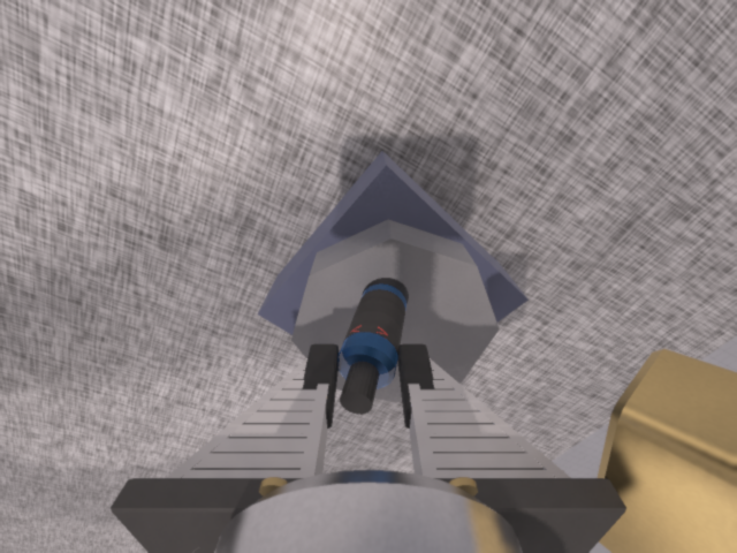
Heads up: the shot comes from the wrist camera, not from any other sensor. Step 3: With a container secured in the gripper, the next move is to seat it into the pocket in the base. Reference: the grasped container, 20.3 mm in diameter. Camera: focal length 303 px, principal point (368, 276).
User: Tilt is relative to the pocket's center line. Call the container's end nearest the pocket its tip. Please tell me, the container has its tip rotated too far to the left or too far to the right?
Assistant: Too far to the right.

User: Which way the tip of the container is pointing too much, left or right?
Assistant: It points too much to the right.

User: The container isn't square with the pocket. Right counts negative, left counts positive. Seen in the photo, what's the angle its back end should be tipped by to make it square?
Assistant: -11°

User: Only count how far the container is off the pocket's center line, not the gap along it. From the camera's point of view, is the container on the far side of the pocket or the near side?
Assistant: The near side

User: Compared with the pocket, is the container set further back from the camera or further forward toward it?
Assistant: Further forward

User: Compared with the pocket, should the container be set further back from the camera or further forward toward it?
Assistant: Further back
